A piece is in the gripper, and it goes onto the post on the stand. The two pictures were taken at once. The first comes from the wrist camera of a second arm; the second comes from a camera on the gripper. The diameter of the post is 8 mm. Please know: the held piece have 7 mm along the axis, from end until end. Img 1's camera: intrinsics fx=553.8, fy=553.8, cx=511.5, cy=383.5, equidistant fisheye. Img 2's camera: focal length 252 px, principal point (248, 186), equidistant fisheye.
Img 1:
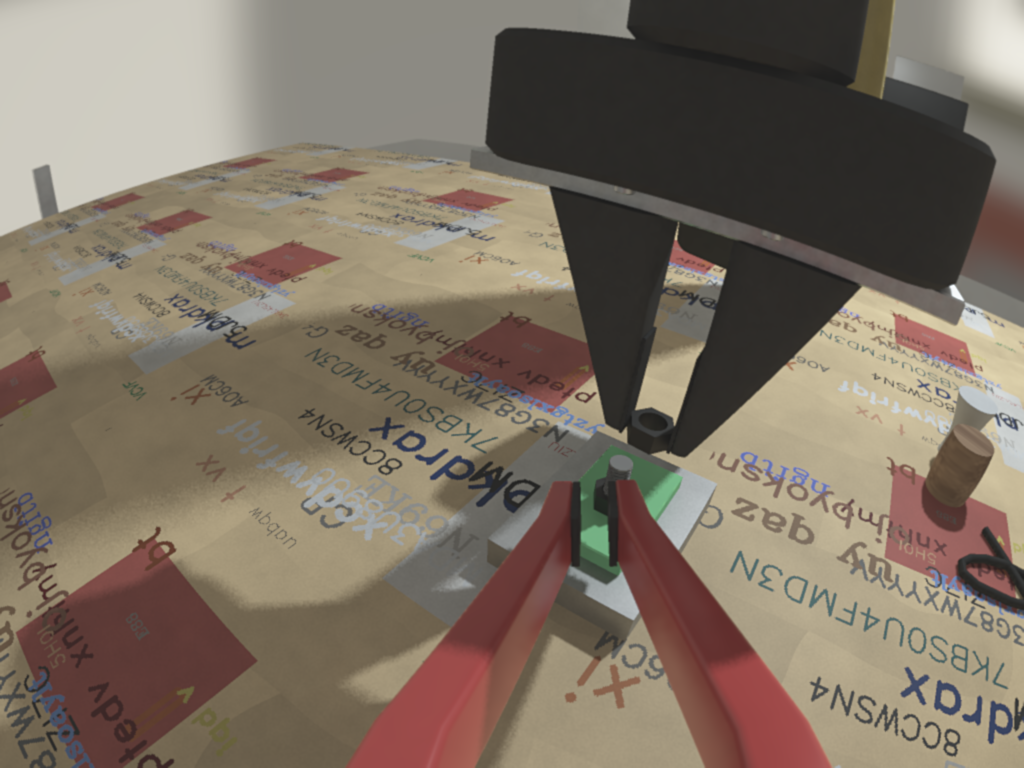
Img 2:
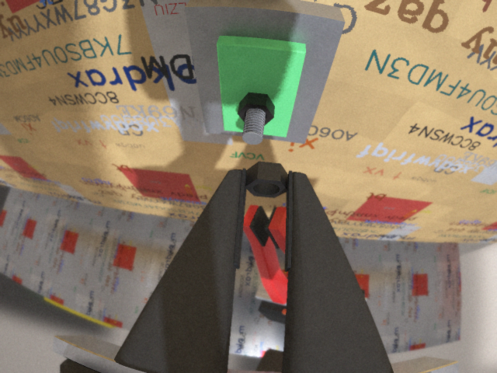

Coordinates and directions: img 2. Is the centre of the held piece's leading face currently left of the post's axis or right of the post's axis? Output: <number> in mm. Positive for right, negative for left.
6.7

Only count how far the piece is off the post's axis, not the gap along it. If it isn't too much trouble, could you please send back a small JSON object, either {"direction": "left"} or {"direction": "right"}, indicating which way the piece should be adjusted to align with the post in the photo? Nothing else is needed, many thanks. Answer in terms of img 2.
{"direction": "left"}

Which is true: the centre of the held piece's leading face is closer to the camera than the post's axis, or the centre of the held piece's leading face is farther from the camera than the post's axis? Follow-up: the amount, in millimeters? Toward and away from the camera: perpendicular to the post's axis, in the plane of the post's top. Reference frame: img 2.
0.4 mm farther
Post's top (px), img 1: (621, 462)
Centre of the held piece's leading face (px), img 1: (647, 439)
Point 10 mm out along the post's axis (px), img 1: (626, 437)
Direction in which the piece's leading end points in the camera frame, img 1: [-0.10, 0.83, 0.55]
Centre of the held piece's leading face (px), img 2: (267, 171)
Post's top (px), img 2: (252, 139)
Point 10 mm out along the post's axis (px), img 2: (249, 161)
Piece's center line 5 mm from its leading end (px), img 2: (266, 184)
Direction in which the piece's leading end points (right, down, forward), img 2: [0.07, -0.89, 0.46]
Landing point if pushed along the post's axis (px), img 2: (270, 141)
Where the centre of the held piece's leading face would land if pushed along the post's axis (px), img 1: (639, 471)

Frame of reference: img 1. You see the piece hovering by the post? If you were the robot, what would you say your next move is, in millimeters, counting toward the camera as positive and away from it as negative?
-2.4 mm

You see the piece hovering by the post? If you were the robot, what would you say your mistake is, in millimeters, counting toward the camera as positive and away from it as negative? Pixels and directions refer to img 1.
+2.4 mm
